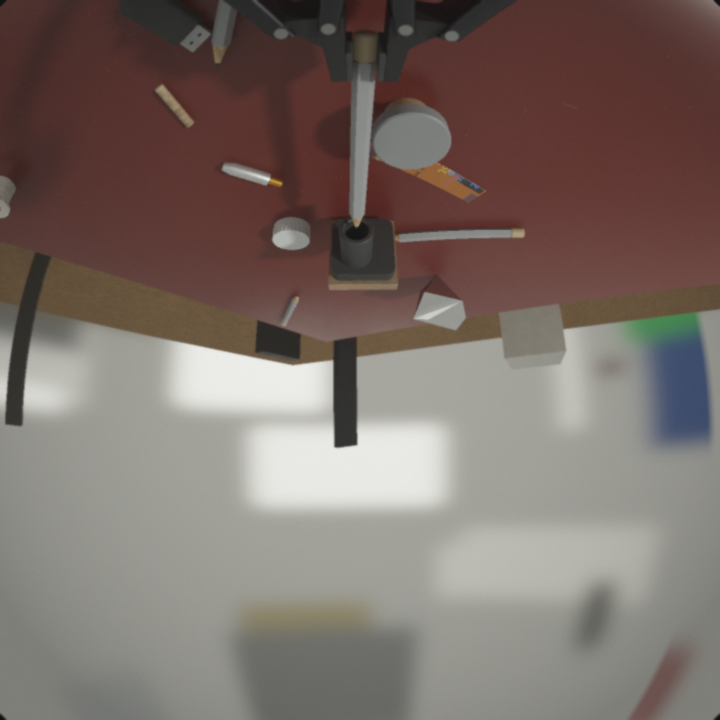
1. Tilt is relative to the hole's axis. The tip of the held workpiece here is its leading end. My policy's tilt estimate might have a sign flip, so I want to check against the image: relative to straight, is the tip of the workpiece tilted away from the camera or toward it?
The tip is tilted toward the camera.
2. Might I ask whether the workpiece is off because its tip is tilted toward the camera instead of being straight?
Yes
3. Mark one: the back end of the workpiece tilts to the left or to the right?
right
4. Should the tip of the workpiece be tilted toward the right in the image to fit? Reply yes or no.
yes
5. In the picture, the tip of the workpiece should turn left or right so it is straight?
right
